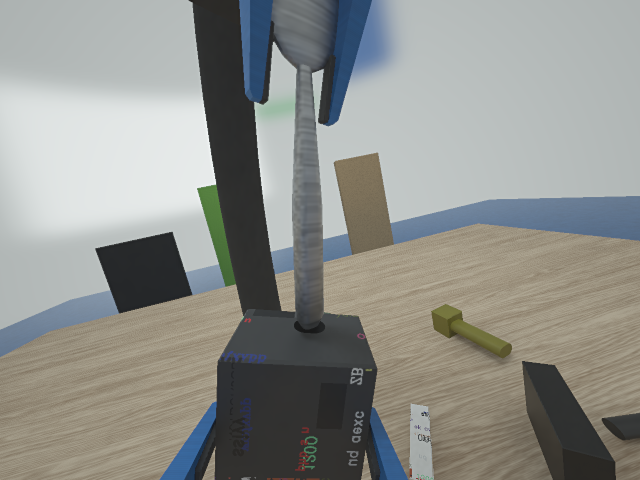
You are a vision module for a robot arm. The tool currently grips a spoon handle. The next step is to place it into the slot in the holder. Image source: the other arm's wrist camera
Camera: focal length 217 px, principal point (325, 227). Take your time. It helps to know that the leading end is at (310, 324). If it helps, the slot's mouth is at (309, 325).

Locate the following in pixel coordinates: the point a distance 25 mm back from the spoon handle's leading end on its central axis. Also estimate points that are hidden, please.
(308, 256)
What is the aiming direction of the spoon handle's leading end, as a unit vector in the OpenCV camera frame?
[0.01, 0.99, 0.14]
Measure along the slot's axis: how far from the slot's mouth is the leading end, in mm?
2.3 mm
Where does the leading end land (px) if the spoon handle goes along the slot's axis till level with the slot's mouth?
(309, 330)
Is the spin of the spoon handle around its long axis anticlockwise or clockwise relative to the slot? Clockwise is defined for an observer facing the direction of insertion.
anticlockwise
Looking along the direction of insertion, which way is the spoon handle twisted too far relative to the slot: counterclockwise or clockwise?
counterclockwise
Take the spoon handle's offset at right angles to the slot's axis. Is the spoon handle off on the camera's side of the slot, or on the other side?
the camera's side
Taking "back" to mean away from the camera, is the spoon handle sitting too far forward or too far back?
too far forward
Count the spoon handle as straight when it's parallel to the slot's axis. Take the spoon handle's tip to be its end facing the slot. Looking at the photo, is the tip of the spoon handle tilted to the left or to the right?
To the right.
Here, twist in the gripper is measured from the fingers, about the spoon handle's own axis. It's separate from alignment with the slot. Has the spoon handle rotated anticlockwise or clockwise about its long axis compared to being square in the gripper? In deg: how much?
0°
